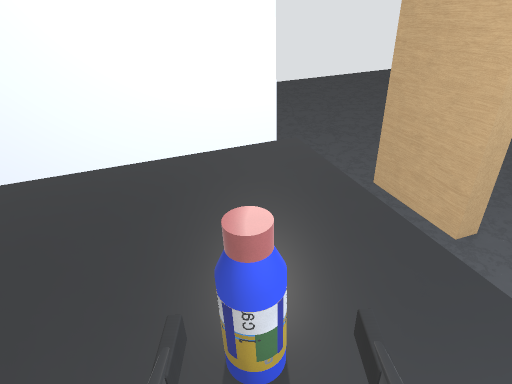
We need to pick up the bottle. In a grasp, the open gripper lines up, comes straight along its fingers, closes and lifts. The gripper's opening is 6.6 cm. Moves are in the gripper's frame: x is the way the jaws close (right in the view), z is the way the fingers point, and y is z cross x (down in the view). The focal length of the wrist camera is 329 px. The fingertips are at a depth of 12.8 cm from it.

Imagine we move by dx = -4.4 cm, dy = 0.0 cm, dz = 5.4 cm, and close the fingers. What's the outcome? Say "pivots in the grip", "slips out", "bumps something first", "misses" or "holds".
bumps something first

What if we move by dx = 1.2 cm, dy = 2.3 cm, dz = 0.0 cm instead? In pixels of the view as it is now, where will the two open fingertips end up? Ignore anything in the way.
(222, 362) and (378, 357)

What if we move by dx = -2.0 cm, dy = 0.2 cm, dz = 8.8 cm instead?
(179, 210) and (284, 206)
